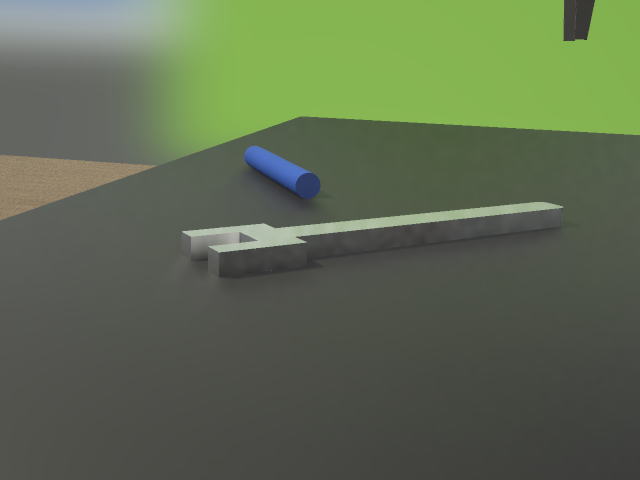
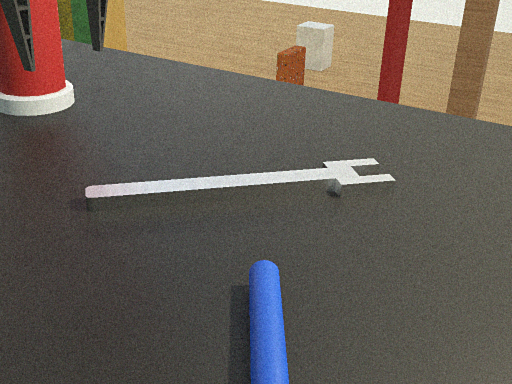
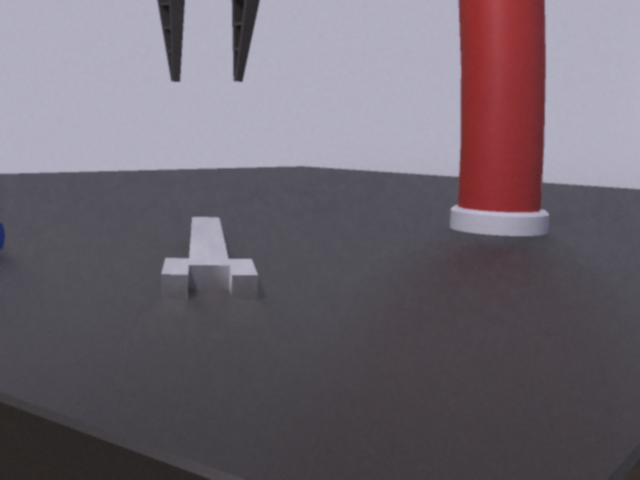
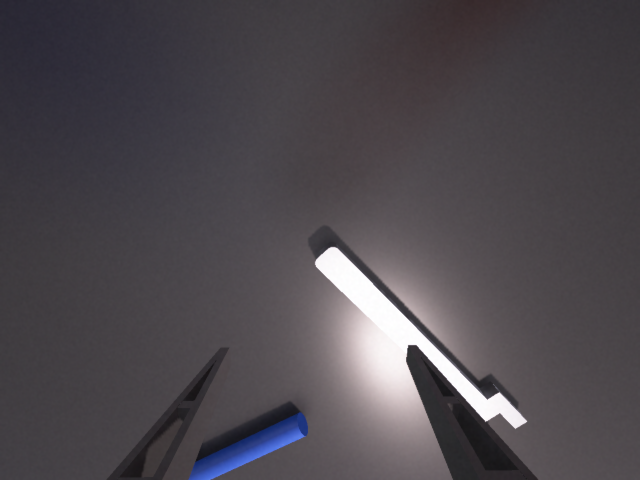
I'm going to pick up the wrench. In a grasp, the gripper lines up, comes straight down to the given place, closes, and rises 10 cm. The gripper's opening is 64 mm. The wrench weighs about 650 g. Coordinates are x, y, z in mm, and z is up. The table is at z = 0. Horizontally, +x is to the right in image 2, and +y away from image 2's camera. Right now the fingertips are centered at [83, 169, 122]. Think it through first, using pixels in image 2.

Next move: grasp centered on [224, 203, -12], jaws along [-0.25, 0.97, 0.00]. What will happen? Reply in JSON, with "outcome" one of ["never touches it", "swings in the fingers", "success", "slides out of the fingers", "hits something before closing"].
Open fingertips: [245, 189] and [263, 223]
Their height above the table: -12 mm
Way in: a finger hits the table at [241, 176].
Answer: {"outcome": "hits something before closing"}
